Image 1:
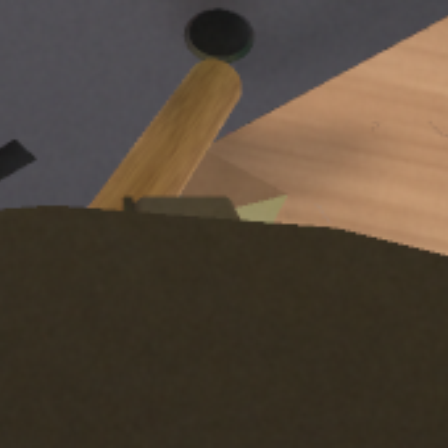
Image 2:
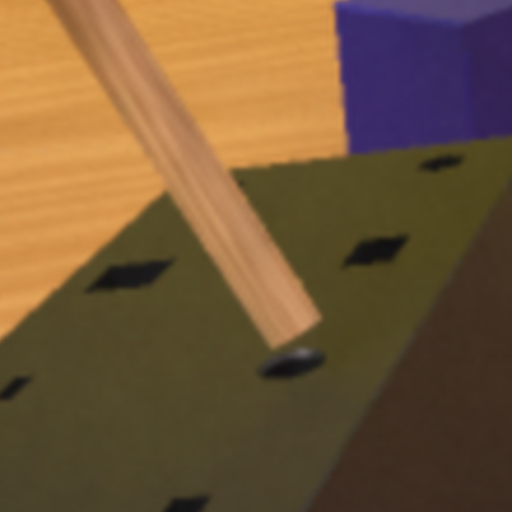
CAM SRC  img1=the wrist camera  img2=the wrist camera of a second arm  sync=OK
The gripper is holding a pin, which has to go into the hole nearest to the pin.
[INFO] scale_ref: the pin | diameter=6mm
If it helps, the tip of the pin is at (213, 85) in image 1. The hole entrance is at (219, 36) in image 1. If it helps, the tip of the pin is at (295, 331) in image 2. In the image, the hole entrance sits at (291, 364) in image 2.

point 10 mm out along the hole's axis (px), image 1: (214, 96)
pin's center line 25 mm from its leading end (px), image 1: (150, 178)
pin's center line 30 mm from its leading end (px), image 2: (131, 76)
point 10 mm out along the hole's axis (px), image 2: (268, 276)
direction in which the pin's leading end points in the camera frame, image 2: [0.51, 0.83, 0.24]
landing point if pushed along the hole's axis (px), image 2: (305, 371)
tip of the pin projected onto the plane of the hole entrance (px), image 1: (216, 59)

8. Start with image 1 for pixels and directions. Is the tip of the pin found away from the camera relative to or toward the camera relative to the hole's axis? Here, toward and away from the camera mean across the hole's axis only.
away

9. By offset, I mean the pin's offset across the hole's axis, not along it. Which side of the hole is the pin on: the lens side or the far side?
the far side

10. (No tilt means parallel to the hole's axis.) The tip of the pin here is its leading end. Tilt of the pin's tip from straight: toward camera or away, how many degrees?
Away, 19°

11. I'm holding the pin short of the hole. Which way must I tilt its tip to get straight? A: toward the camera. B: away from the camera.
A

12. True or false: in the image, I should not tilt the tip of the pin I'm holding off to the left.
False

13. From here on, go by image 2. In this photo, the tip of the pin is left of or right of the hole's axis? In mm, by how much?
right, 1 mm

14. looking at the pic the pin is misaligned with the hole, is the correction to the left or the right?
to the left
